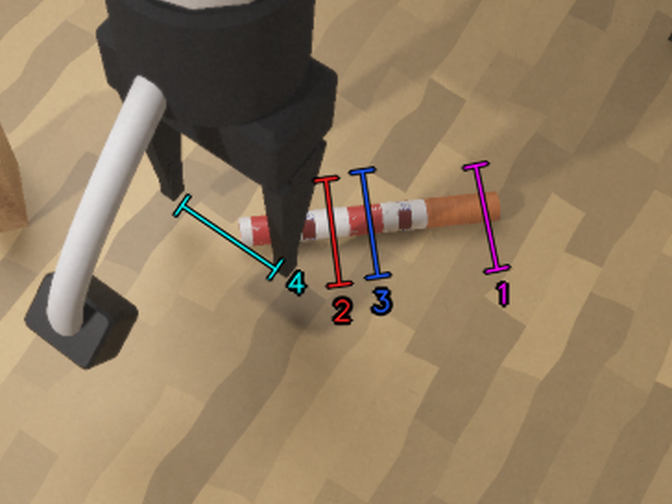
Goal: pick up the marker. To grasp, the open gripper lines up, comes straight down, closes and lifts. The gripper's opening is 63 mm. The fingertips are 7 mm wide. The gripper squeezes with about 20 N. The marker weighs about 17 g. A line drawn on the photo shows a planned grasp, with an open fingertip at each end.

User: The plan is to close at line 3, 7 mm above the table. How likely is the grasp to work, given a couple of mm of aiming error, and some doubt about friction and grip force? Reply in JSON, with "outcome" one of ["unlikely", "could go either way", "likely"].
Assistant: {"outcome": "likely"}
